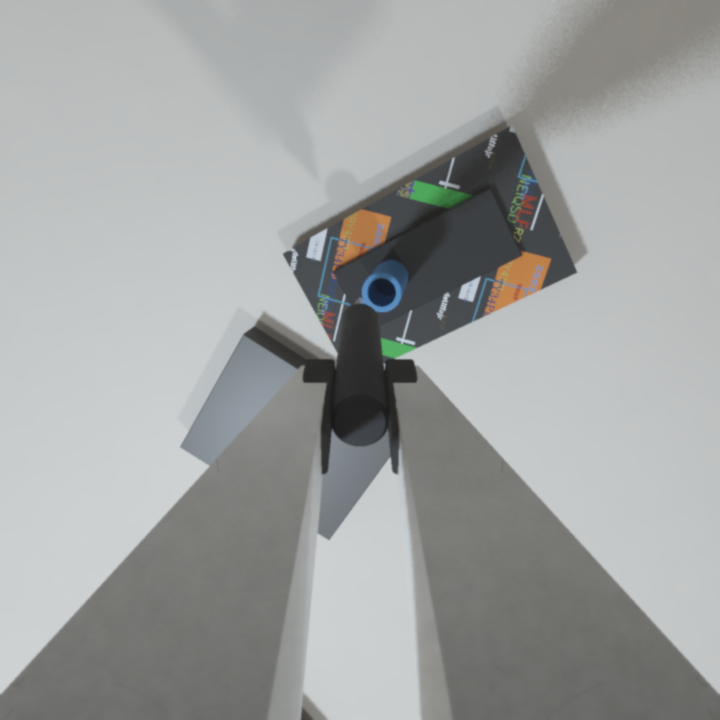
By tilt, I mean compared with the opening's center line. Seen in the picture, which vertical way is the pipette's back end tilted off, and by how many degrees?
Down, 5°

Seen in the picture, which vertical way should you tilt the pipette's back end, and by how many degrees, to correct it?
Up, 5°

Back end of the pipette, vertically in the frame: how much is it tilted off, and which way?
5°, down

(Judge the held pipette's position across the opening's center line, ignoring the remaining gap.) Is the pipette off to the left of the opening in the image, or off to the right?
It's off to the left.

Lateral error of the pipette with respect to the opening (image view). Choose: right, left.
Left

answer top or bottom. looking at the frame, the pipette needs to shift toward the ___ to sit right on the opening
top

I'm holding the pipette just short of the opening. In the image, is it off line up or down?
down

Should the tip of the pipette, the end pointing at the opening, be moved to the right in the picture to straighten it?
Yes
